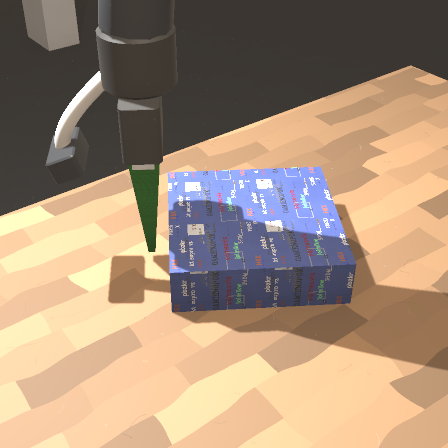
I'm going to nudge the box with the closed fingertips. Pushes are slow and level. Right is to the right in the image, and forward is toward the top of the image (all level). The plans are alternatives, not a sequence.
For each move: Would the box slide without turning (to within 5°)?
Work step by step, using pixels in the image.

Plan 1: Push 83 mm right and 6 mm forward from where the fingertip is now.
Center of mass: (252, 233)
Path: (152, 249) to (235, 245)
Looking along the push, its line passes 1 mm right of the center of mass.
That leaves almost no lever to turn it.
Answer: Yes.

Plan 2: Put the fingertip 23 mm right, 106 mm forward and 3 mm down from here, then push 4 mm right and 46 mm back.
Center of mass: (252, 233)
Path: (181, 192) to (182, 216)
Looking along the push, its line passes 68 mm right of the center of mass.
Pushing on the right turns it counterclockwise.
Answer: No.

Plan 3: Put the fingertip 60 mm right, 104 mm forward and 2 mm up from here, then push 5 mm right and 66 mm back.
Center of mass: (252, 233)
Path: (214, 189) to (218, 225)
Looking along the push, its line passes 31 mm right of the center of mass.
Pushing on the right turns it counterclockwise.
Answer: No.

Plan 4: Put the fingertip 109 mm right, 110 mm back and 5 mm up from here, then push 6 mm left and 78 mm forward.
Center of mass: (252, 233)
Path: (269, 324) to (258, 265)
Looking along the push, its line passes 1 mm right of the center of mass.
That leaves almost no lever to turn it.
Answer: Yes.

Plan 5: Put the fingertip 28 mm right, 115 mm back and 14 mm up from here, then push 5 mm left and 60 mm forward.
Center of mass: (252, 233)
Path: (172, 321) to (171, 274)
Looking along the push, its line passes 80 mm left of the center of mass.
Pushing on the left turns it clockwise.
Answer: No.

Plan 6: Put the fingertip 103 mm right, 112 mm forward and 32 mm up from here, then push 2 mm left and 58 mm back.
Center of mass: (252, 233)
Path: (253, 162) to (253, 192)
The line of the push goes through the center of mass.
That leaves almost no lever to turn it.
Answer: Yes.

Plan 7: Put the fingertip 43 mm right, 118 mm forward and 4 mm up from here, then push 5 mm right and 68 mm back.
Center of mass: (252, 233)
Path: (199, 181) to (202, 216)
Looking along the push, its line passes 47 mm right of the center of mass.
Pushing on the right turns it counterclockwise.
Answer: No.

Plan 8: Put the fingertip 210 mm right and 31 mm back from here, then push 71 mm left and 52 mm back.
Center of mass: (252, 233)
Path: (370, 269) to (300, 307)
Looking along the push, its line passes 98 mm left of the center of mass.
Pushing on the left turns it clockwise.
Answer: No.
